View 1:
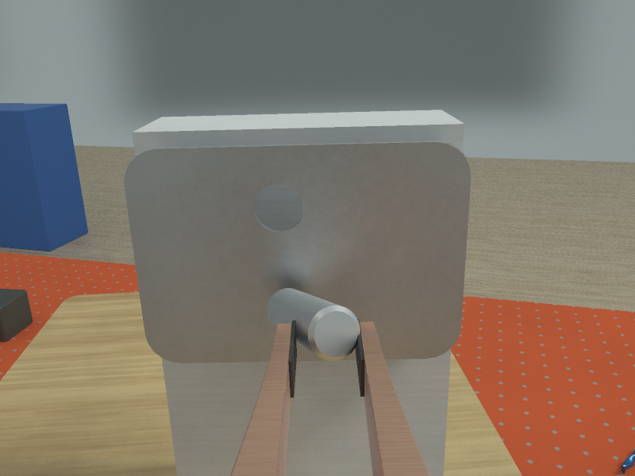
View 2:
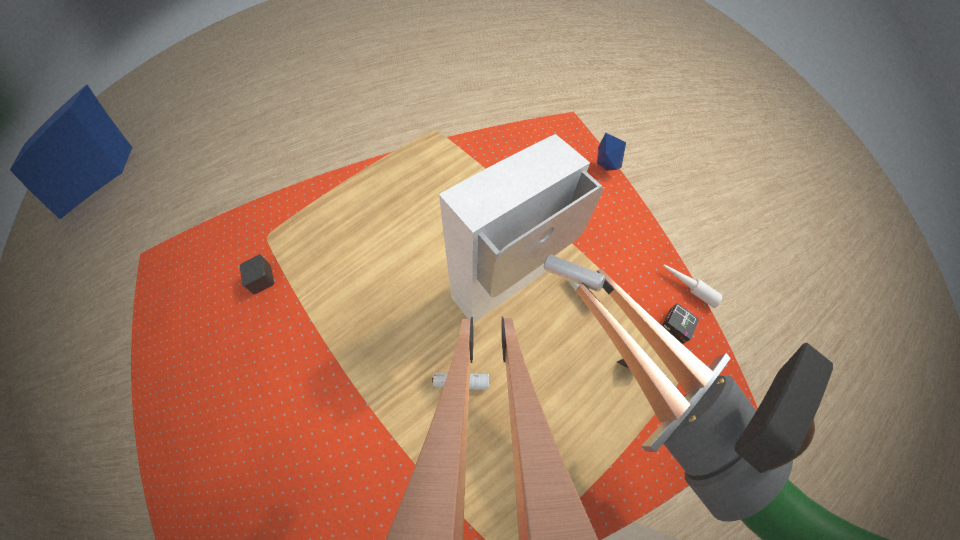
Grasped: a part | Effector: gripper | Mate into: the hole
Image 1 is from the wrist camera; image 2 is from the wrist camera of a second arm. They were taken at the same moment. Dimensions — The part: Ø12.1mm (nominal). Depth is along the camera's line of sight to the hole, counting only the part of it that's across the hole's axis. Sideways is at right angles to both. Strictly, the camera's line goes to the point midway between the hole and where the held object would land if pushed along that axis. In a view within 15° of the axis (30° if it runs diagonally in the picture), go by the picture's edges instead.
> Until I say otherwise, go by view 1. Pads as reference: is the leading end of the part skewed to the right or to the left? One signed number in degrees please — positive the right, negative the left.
-18

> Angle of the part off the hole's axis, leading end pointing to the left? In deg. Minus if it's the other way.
14

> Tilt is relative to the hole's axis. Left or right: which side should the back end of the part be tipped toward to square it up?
Left

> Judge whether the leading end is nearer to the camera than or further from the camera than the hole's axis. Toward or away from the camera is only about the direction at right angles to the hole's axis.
further

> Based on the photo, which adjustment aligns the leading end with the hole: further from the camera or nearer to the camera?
nearer

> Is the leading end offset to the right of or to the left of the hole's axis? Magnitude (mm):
6.9 mm right

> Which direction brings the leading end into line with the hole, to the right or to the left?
left

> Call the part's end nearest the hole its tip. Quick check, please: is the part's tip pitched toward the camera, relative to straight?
No
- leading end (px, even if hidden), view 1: [286, 308]
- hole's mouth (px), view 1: [278, 208]
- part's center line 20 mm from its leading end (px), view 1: [306, 319]
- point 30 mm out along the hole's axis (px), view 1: [270, 244]
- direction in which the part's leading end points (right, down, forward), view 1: [-0.30, -0.02, 0.95]
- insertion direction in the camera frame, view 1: [0.01, -0.34, 0.94]
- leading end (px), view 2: [547, 262]
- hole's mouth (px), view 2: [546, 234]
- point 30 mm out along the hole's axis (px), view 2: [578, 268]
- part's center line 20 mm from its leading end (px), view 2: [572, 272]
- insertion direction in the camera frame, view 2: [-0.60, -0.72, 0.35]
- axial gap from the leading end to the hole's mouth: 7.1 mm
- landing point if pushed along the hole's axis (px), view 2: [540, 255]
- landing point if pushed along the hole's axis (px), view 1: [288, 298]
